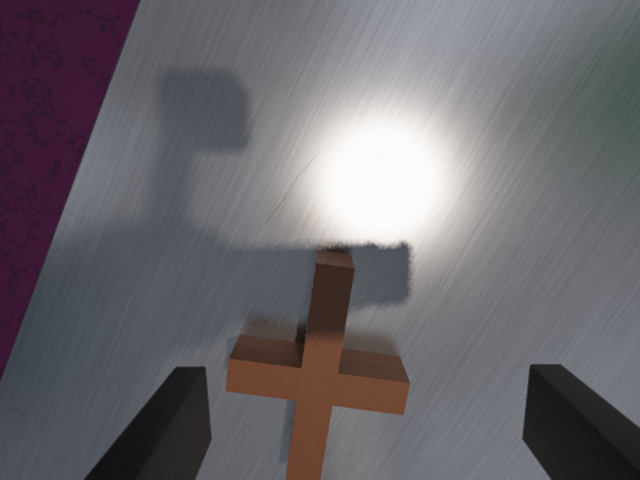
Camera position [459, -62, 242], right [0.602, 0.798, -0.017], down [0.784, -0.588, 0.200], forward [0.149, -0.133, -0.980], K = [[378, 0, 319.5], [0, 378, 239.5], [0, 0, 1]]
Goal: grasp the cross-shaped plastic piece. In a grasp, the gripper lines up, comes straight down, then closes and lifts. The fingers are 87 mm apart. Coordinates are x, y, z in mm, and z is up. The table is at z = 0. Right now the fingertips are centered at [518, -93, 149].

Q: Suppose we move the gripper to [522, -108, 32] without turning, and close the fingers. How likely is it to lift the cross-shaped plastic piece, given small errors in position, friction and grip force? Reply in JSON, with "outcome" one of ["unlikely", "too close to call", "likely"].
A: {"outcome": "too close to call"}
